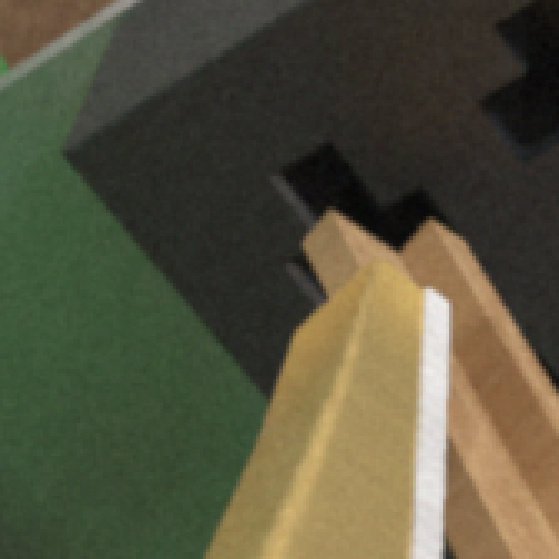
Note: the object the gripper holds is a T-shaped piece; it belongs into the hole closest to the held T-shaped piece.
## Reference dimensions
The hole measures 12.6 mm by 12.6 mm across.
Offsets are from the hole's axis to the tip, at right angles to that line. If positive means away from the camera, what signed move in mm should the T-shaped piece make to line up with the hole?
+2.0 mm
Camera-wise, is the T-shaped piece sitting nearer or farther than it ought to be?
nearer
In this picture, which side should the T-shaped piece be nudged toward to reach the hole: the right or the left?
It should be nudged toward the left.
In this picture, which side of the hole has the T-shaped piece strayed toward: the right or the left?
It has strayed toward the right.
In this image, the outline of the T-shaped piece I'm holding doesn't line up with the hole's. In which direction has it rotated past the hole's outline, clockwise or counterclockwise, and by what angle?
Counterclockwise, 13°.
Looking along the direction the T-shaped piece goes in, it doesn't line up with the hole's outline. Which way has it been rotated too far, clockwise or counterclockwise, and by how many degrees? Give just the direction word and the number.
counterclockwise 13
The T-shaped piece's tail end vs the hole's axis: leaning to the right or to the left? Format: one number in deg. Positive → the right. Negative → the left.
20
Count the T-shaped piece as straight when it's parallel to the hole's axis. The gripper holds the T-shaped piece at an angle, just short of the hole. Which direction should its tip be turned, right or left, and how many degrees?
Right, 20 degrees
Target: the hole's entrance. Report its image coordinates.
[348, 221]
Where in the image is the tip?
[367, 257]
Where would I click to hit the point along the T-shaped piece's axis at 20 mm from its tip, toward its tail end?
[441, 397]
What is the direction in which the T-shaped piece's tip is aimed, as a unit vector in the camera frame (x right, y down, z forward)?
[-0.31, -0.51, 0.81]
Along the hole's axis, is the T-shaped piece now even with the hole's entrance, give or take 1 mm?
No
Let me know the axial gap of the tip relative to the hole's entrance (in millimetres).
8.9
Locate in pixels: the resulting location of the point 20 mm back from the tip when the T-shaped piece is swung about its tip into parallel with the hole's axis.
[344, 397]
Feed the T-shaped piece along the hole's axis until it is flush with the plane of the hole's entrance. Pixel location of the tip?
[375, 204]
